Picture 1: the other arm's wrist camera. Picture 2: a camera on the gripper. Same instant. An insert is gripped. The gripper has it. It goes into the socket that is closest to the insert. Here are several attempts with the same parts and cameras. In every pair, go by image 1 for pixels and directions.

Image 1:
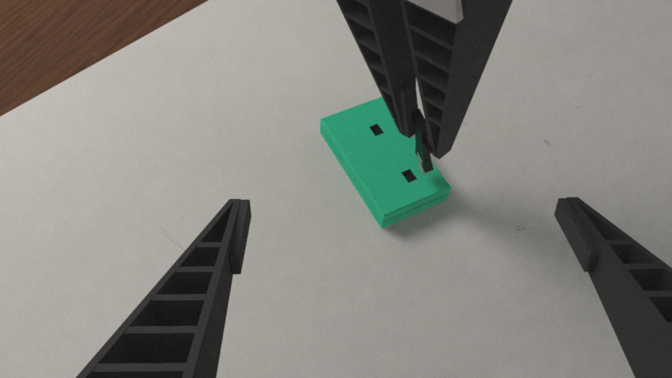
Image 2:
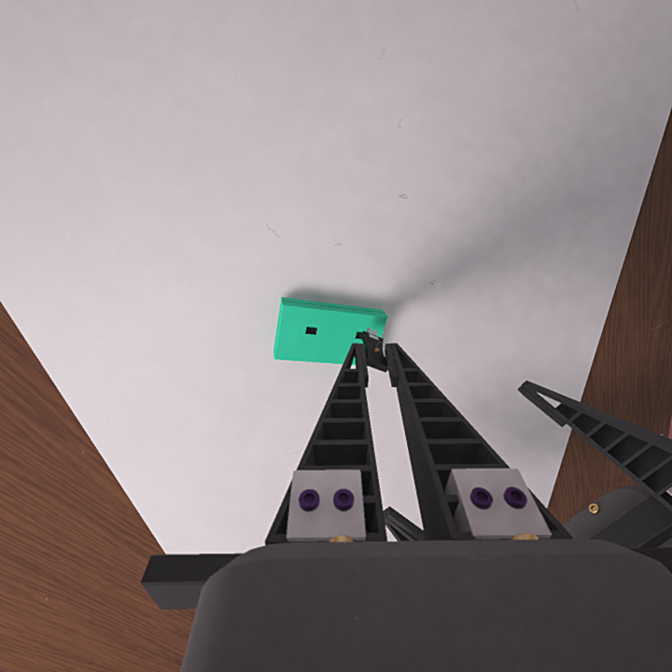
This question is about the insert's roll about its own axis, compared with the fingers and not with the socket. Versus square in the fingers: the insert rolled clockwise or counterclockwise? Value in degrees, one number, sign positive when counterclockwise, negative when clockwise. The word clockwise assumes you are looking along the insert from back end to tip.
-25
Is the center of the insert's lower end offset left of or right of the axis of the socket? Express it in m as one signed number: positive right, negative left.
+0.005
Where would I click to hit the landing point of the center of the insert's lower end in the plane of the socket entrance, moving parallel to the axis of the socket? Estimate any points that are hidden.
[423, 176]
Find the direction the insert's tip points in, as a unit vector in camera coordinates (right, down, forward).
[0.18, 0.63, 0.76]
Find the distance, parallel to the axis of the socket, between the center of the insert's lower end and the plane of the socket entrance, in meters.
0.004 m

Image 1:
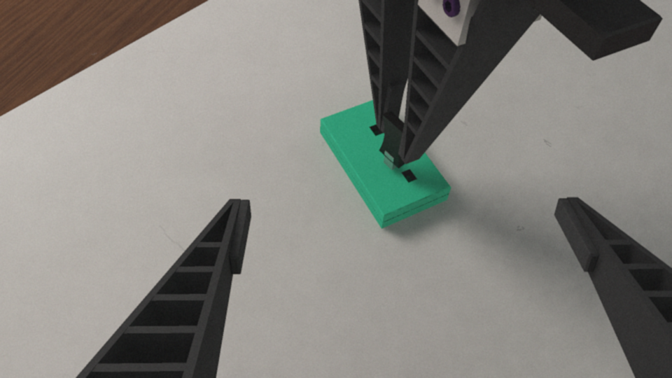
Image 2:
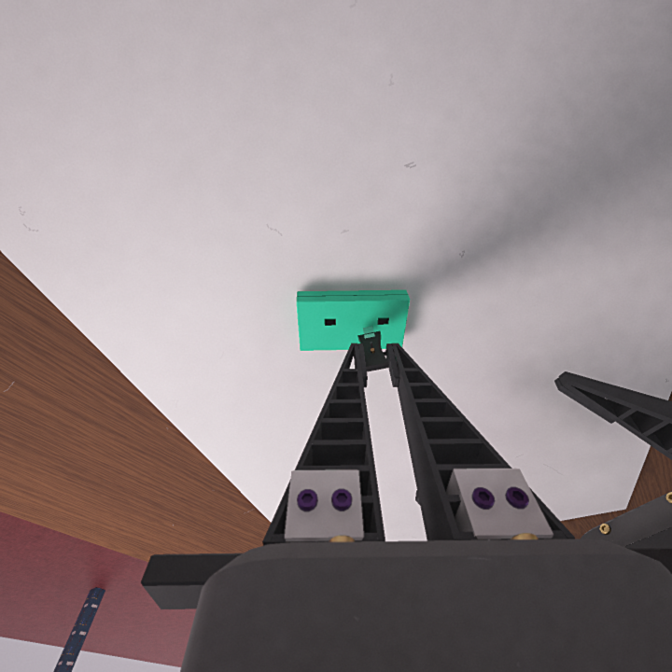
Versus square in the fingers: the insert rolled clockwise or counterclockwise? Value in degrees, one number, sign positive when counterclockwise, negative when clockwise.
+12
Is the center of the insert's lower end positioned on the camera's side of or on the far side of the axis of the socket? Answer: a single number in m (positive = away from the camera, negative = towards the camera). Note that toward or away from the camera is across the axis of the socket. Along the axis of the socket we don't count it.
+0.003
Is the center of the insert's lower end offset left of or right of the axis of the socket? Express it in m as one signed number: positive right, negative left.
-0.008
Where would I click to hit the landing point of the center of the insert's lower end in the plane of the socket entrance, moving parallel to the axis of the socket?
[390, 165]
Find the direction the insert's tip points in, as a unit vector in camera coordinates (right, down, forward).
[0.00, 0.54, 0.84]
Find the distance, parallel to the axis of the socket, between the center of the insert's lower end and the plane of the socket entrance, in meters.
0.001 m

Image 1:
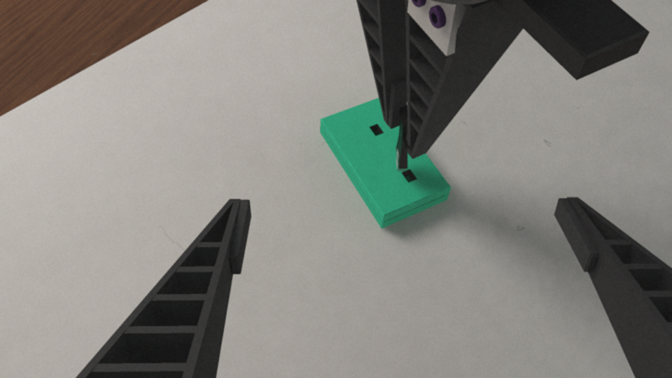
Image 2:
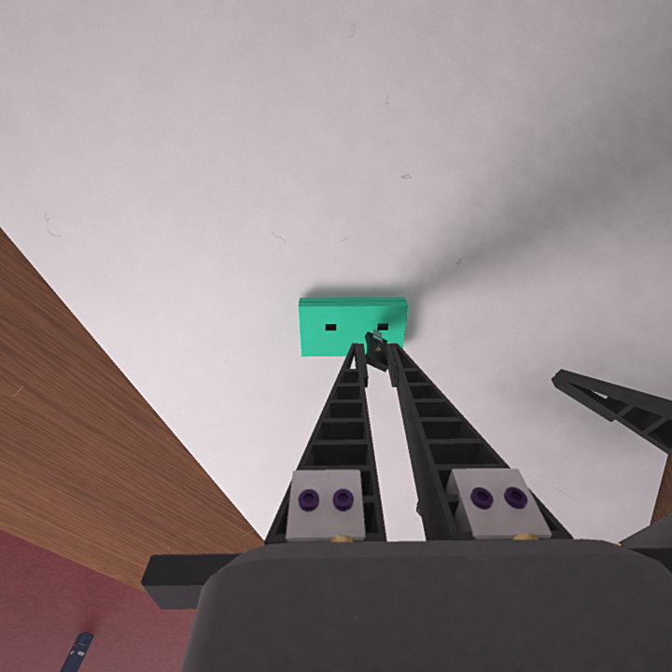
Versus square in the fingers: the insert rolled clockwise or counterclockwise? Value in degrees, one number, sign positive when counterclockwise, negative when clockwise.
-25
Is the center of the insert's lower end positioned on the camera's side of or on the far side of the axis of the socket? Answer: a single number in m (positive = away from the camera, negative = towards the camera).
+0.001
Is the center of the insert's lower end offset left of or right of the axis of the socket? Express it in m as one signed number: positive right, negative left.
-0.004
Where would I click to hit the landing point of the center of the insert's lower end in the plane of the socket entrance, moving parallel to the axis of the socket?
[400, 171]
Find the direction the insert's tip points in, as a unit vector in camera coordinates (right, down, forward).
[0.01, 0.66, 0.75]
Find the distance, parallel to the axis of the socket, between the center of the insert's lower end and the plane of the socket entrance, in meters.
0.003 m

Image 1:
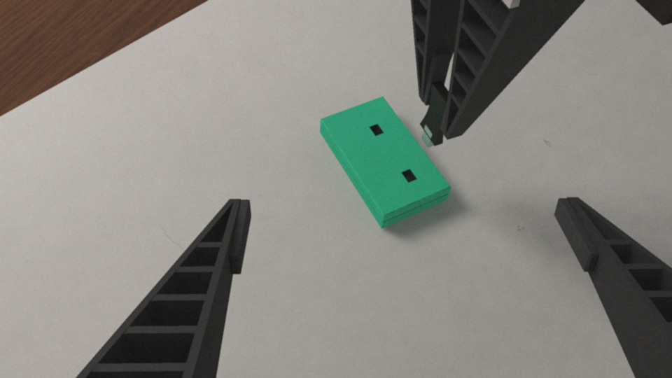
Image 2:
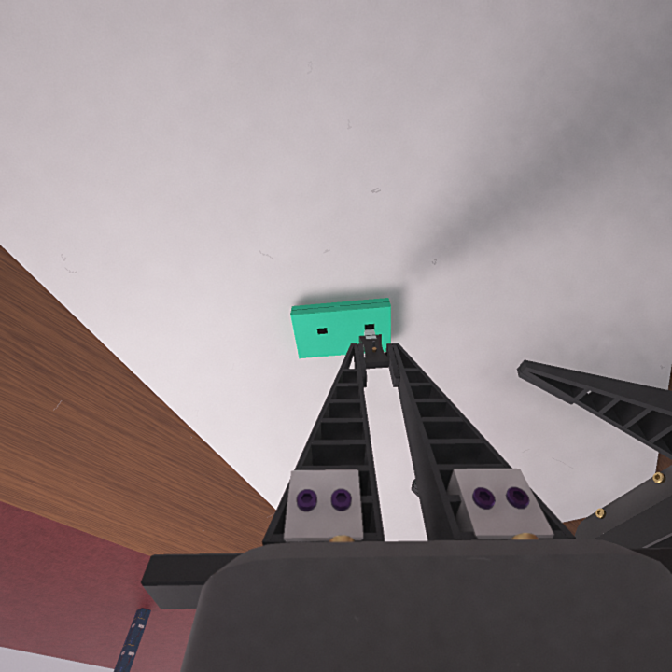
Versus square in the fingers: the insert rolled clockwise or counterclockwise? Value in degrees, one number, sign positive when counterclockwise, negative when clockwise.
+3
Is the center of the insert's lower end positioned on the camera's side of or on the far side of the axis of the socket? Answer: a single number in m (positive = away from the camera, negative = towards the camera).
+0.006
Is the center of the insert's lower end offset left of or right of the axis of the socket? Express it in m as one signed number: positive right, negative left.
+0.004
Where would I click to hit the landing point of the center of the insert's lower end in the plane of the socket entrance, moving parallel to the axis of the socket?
[422, 166]
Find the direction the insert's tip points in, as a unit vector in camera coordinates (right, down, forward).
[-0.08, 0.55, 0.83]
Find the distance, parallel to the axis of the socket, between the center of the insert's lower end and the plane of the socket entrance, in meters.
0.015 m
